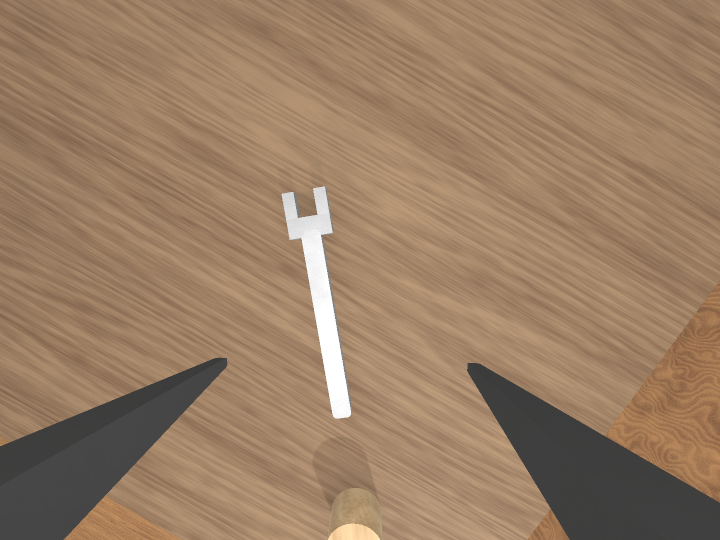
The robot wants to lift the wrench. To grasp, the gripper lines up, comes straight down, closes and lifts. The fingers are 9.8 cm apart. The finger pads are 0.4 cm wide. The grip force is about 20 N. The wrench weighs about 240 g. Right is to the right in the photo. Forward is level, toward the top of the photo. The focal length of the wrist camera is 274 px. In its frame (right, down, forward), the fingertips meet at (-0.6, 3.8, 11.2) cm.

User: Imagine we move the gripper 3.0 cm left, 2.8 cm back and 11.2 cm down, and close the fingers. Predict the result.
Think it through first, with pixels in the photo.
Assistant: Open fingertips: (263, 336) and (381, 338)
Their height above the table: 0.6 cm
Way in: clear.
The fingers overlap it by 0.4 cm from their tips.
Width at the pads: 1.6 cm
Once gripped, the pads press on it about 5° from head-on.
Weight: about 240 g
Center of mass: (322, 296), 3.5 cm horizontally from the middle of where it's gripped
The pads can hold that.
Answer: It's held firmly, and lifts cleanly.

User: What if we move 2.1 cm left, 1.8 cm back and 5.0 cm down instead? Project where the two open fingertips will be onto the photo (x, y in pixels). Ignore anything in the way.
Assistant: (238, 354) and (401, 357)

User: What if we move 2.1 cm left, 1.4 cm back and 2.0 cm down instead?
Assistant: (208, 371) and (407, 376)

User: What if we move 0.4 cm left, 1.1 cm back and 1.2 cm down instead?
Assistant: (232, 372) and (447, 377)

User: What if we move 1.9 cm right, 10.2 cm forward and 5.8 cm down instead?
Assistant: (302, 153) and (471, 151)

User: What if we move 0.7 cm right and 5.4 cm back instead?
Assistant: (249, 482) and (480, 491)

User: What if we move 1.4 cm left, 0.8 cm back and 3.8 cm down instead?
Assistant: (238, 346) and (416, 350)

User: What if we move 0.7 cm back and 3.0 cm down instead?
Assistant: (257, 351) and (446, 354)

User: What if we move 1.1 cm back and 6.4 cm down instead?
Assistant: (279, 335) and (431, 338)
